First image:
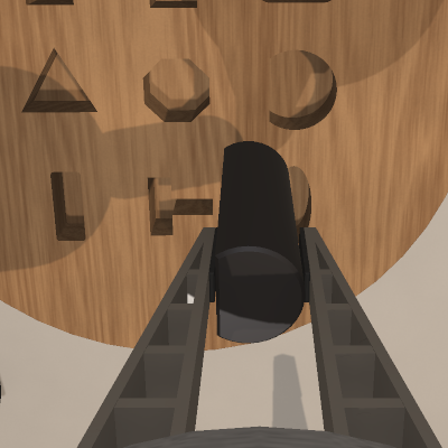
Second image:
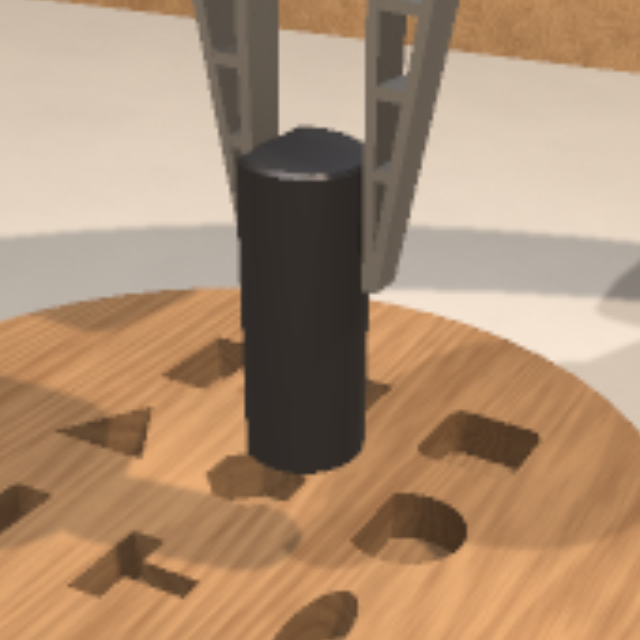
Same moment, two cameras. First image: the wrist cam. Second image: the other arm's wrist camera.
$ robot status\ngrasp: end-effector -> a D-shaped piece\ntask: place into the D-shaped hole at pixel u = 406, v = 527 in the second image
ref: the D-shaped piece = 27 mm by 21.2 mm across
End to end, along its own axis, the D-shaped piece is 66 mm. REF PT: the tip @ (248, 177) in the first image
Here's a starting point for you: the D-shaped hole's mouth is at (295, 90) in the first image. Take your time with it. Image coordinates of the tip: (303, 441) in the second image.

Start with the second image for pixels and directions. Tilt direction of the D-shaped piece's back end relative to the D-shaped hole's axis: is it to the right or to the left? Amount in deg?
0°
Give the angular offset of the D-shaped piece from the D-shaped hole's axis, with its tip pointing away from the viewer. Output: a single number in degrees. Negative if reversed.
2
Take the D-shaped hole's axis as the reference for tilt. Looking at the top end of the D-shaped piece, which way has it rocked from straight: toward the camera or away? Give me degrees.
Toward the camera, 2°
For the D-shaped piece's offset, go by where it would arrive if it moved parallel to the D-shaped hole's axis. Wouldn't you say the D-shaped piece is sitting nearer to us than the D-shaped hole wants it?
Yes
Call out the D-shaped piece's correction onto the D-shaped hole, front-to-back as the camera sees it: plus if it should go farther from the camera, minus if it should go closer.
+11.0 mm
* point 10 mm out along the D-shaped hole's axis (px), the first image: (296, 98)
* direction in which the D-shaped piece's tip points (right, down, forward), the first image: [-0.02, -0.31, 0.95]
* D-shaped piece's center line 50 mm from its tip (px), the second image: (302, 227)
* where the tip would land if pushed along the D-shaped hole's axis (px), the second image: (303, 550)
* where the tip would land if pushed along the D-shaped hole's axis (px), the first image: (249, 144)
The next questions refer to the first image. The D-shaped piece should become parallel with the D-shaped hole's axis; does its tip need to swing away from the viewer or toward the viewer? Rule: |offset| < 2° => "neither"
neither
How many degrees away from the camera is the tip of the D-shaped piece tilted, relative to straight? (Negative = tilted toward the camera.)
-2°
